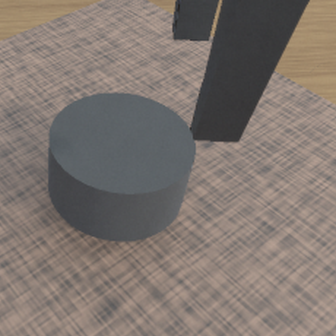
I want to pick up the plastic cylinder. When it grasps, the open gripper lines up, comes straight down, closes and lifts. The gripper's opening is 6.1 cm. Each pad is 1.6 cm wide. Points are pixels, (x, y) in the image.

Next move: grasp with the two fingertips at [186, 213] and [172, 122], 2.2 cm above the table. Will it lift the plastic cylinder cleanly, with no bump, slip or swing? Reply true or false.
false
